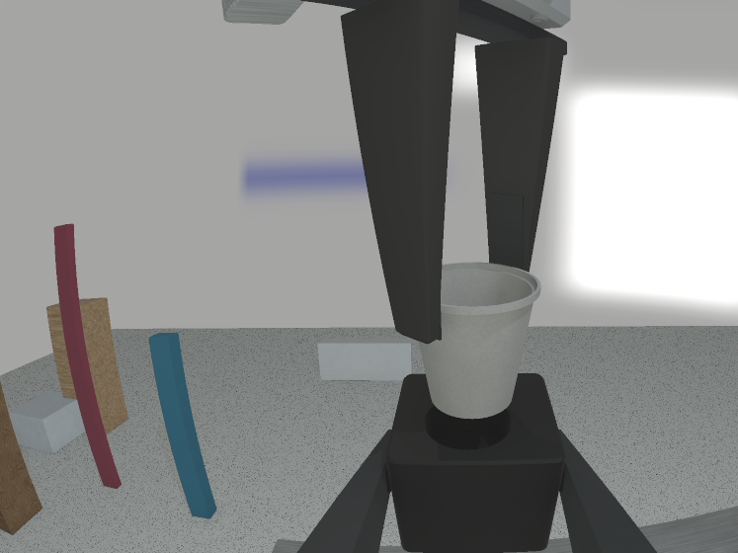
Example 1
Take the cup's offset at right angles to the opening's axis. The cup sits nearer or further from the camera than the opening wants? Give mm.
Further, 6.3 mm.

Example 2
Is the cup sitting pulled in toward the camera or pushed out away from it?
Pushed out away from the camera, 6.3 mm.

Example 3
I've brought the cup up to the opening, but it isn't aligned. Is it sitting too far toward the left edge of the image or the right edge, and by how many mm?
The right edge, 1.2 mm

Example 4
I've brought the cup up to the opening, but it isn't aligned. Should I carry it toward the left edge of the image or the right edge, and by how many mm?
The left edge, 1.2 mm

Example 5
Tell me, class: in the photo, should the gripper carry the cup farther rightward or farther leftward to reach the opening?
It should carry it farther leftward.
